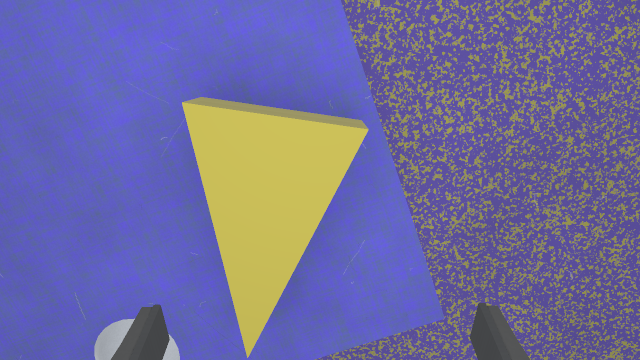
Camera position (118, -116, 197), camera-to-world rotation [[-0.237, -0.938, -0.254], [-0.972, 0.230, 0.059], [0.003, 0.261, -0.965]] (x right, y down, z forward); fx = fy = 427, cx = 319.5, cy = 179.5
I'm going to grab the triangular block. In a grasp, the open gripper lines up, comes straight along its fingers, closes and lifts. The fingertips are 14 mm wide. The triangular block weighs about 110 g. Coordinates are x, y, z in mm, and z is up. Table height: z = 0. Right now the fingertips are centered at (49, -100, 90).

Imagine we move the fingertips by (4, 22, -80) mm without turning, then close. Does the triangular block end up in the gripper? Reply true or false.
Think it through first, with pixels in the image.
Open fingertips: (178, 224) and (366, 223)
Their height above the table: 10 mm
Way in: clear.
The fingers overlap it by 22 mm from their tips.
Width at the pads: 43 mm
Once gripped, the pads press on it about 20° from head-on.
Weight: about 110 g
Center of mass: (269, 195)
The pads can hold that.
Answer: true

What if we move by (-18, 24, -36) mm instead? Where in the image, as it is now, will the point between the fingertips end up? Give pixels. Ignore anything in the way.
(269, 319)

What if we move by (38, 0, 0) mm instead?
(285, 197)

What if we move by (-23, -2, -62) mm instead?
(335, 282)

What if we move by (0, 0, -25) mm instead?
(319, 278)
